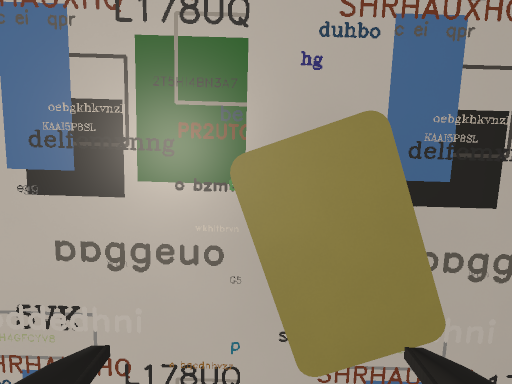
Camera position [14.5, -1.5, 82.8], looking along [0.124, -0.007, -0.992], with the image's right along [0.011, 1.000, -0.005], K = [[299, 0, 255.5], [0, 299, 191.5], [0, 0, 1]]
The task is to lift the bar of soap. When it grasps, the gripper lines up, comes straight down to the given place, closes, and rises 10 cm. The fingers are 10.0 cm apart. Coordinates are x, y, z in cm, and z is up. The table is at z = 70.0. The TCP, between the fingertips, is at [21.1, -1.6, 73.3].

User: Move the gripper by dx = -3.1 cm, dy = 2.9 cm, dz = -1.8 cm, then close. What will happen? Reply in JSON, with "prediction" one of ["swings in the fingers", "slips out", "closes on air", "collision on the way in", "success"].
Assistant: {"prediction": "success"}
